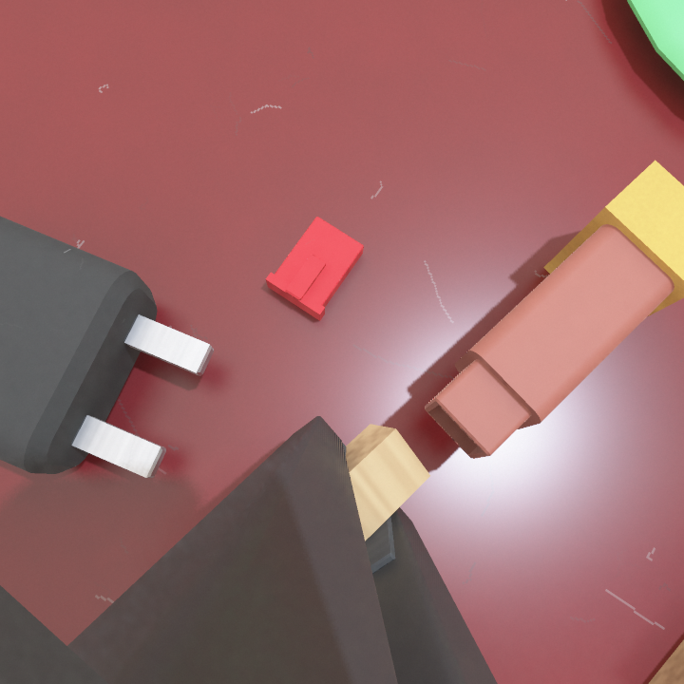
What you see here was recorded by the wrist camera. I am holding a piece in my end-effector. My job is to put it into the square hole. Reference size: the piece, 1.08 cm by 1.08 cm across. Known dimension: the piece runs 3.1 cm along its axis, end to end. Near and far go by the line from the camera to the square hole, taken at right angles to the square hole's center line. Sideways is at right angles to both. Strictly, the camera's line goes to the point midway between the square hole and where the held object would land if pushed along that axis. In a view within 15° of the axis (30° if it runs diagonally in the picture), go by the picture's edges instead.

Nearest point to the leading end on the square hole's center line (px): (416, 467)
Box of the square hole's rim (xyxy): [428, 405, 483, 454]
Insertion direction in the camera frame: [0.73, -0.66, 0.17]

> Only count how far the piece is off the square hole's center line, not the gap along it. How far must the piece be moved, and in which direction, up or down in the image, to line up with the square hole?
4.5 mm down

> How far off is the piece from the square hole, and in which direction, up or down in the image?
4.5 mm up
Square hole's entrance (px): (454, 431)
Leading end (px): (399, 449)
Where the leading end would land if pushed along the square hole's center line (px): (437, 412)

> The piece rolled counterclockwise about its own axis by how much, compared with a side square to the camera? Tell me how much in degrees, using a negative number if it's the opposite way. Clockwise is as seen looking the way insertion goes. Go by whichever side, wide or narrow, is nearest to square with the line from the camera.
-23

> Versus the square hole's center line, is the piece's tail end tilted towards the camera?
Yes

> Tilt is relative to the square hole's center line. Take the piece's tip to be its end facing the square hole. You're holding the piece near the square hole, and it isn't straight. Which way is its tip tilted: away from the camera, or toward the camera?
away
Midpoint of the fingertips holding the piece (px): (353, 477)
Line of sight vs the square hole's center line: 78°
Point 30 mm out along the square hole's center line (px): (334, 546)

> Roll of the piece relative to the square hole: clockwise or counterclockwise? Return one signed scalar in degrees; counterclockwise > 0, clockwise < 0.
-20
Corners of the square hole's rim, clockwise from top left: (428, 412), (438, 405), (483, 452), (468, 454)
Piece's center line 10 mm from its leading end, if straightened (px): (359, 487)

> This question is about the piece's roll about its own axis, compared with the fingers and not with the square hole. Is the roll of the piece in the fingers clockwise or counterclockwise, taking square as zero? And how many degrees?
0°
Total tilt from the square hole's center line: 9°
